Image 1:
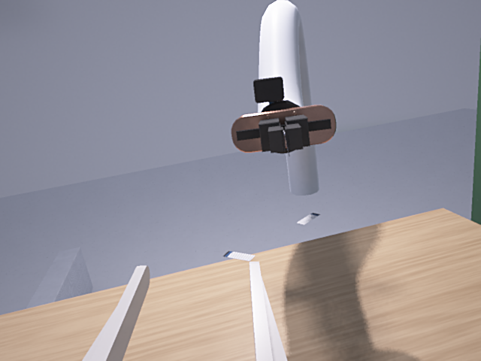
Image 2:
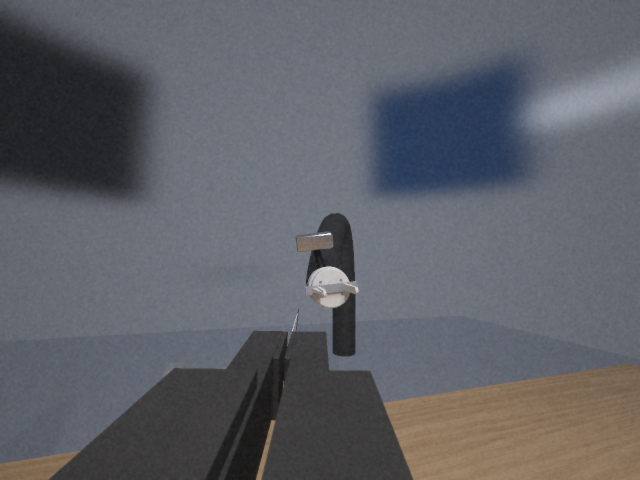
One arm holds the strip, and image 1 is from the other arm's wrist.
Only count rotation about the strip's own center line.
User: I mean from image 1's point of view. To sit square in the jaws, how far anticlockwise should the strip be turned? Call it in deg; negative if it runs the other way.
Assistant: -5
